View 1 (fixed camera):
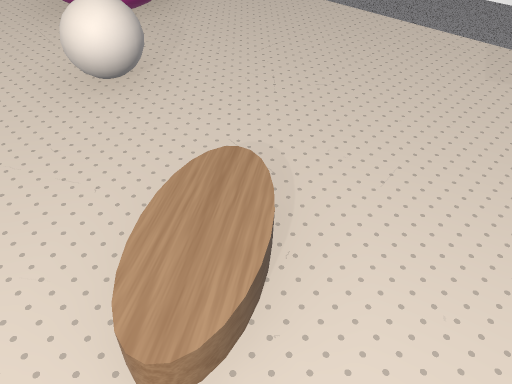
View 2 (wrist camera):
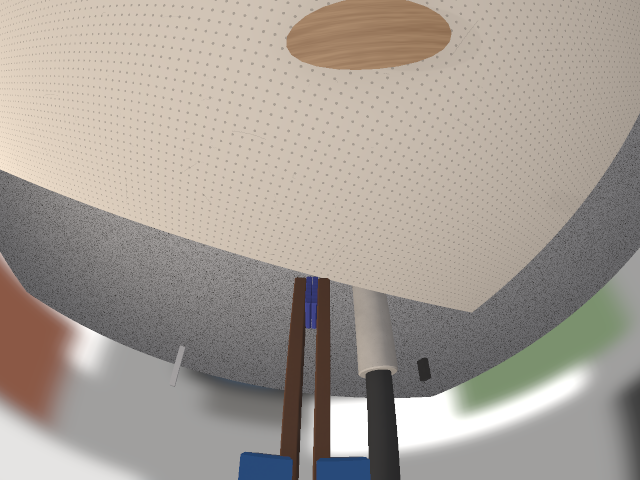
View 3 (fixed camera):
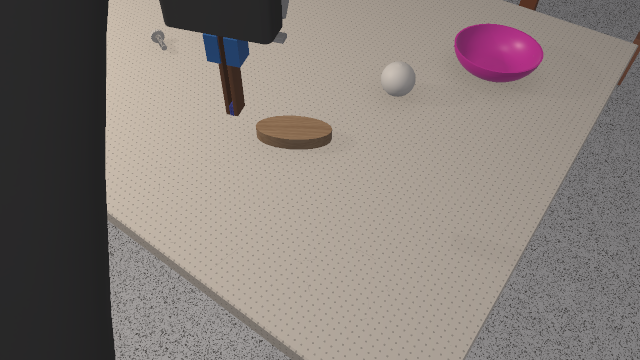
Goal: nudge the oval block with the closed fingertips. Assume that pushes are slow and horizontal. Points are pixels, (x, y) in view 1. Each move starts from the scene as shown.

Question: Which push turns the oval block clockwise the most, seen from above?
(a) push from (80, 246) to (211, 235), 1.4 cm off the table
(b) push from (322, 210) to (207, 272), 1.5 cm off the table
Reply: (b)

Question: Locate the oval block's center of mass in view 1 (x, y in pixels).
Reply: (205, 243)
